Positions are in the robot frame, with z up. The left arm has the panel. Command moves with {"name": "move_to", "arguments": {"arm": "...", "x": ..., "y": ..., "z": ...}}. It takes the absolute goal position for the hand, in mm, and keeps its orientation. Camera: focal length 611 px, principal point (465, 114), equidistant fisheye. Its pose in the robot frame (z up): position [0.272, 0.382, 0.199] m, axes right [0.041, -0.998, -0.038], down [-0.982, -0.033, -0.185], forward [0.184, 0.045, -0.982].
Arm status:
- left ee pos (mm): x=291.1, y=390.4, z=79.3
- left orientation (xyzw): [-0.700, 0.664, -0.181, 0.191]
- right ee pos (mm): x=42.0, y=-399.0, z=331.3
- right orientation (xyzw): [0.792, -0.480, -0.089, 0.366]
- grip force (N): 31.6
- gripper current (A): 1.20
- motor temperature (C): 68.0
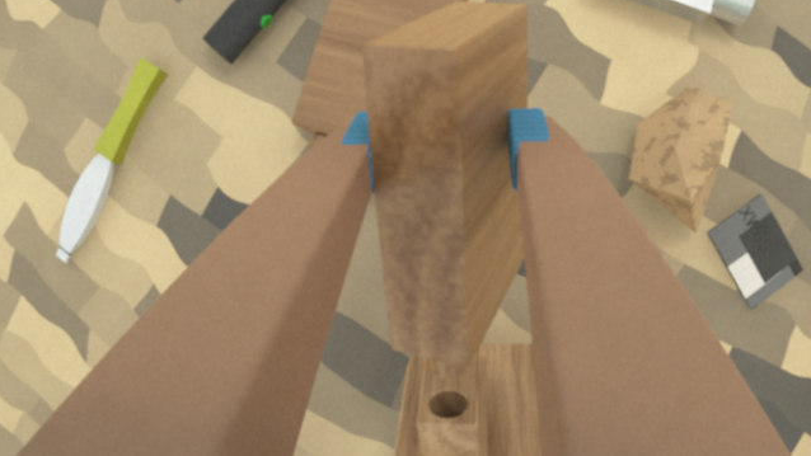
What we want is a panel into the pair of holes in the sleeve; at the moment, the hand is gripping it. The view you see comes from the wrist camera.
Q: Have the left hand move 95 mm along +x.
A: {"name": "move_to", "arguments": {"arm": "left", "x": 386.1, "y": 390.4, "z": 79.3}}

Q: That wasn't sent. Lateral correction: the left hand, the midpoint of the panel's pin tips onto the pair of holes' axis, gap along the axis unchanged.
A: {"name": "move_to", "arguments": {"arm": "left", "x": 290.9, "y": 394.6, "z": 79.3}}
